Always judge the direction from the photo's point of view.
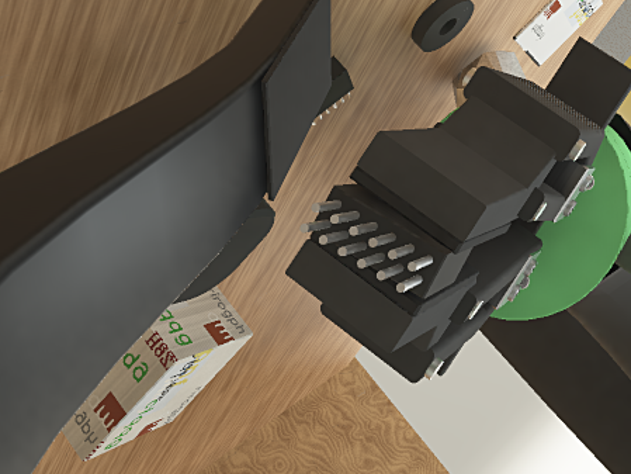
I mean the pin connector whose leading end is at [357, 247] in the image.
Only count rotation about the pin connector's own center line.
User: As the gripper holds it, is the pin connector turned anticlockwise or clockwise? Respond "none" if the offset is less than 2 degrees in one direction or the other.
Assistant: anticlockwise
